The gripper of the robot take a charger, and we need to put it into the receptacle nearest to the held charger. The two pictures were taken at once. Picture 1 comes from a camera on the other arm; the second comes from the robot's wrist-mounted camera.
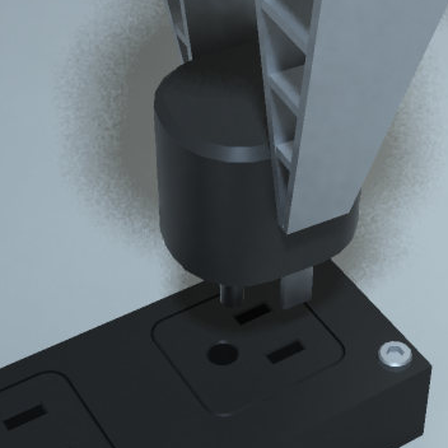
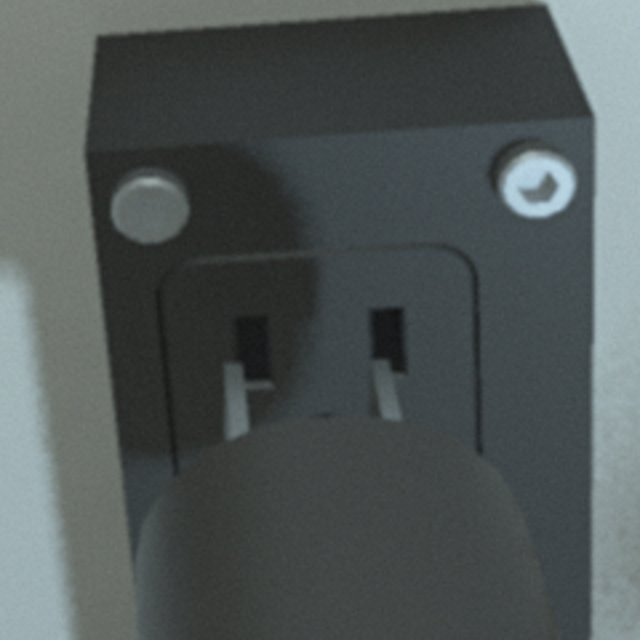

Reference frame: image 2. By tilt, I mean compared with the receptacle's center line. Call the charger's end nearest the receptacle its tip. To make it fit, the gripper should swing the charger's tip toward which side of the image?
Right

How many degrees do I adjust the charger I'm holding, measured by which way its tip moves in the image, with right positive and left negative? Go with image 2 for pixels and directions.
2°

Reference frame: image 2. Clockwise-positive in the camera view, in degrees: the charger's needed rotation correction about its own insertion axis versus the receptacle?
-5°

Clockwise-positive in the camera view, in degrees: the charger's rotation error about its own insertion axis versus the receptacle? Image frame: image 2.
5°

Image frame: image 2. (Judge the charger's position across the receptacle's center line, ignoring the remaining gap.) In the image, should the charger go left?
No

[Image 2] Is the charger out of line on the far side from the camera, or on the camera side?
On the camera side, 4.1 mm.
